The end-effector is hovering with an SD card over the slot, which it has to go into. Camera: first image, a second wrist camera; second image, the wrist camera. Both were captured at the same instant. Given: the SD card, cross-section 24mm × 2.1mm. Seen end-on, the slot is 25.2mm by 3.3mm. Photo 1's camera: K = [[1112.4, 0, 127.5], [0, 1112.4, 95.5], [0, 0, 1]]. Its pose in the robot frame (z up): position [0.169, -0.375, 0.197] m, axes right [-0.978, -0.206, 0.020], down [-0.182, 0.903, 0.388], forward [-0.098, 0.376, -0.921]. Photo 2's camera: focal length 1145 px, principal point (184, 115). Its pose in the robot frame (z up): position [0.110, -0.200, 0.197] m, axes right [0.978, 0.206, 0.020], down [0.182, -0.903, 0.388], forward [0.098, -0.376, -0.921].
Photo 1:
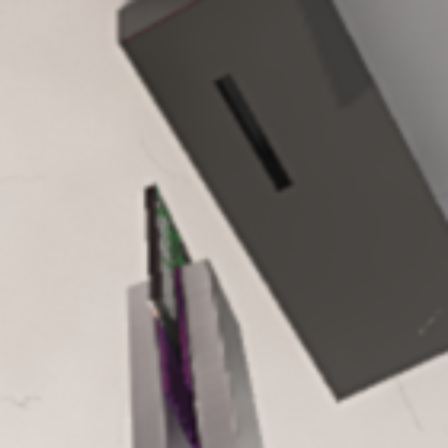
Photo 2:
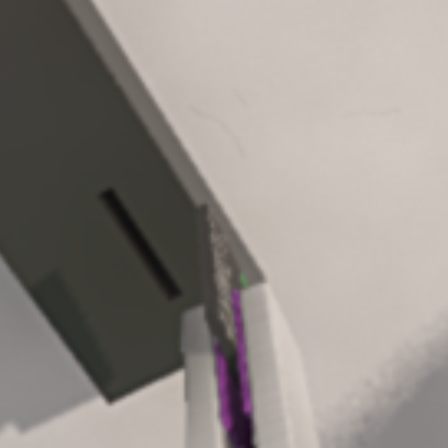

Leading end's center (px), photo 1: (178, 245)
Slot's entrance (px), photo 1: (254, 134)
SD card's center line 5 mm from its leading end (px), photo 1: (180, 261)
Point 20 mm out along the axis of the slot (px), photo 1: (269, 186)
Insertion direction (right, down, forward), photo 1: [-0.02, -0.39, 0.92]
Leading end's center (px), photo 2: (231, 266)
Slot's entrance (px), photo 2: (140, 245)
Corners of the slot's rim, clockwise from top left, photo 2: (95, 195), (111, 186), (183, 294), (167, 302)
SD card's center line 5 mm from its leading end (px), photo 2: (233, 283)
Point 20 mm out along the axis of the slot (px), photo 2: (138, 306)
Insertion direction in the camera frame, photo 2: [-0.02, -0.39, 0.92]
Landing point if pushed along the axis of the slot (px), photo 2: (223, 200)
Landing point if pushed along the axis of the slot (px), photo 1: (170, 180)

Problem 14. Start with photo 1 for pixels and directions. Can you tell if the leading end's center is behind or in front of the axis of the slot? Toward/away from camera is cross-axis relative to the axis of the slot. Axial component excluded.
Behind

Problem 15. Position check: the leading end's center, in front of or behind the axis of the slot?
Behind

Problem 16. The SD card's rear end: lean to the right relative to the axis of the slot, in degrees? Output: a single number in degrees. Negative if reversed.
-0.7

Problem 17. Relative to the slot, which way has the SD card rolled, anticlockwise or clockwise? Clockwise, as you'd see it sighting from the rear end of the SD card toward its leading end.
Clockwise

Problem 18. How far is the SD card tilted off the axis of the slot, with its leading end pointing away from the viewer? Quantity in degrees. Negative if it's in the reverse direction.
-0.3
